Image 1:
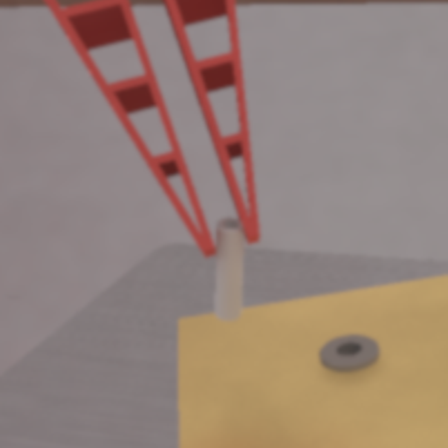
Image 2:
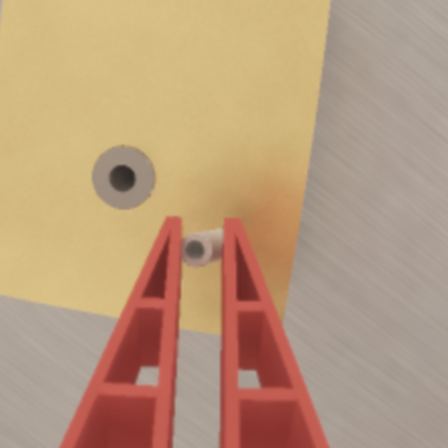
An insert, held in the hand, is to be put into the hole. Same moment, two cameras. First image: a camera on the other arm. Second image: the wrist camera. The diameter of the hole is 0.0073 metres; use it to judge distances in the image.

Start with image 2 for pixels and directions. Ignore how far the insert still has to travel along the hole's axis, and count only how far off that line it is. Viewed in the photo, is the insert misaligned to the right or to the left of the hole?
Right
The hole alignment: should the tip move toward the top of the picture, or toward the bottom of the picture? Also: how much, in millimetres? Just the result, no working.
12.6 mm up
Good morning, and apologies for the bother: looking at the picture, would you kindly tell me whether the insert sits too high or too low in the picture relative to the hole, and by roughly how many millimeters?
Too low, by 12.6 mm
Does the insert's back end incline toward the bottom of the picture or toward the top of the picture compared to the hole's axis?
up
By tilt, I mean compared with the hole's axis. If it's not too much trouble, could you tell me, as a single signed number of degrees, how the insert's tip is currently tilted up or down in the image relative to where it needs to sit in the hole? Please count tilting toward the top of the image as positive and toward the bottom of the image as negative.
-11°
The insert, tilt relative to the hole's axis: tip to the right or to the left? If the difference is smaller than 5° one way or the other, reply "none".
right
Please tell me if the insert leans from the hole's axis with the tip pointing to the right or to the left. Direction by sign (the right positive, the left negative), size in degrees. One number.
10
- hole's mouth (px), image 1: (349, 349)
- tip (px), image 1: (228, 313)
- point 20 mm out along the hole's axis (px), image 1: (340, 285)
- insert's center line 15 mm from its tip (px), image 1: (229, 267)
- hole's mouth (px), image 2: (122, 178)
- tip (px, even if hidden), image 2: (230, 242)
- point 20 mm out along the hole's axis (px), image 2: (101, 192)
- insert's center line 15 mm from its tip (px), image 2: (213, 246)
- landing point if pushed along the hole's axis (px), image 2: (234, 229)
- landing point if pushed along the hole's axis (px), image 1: (236, 352)
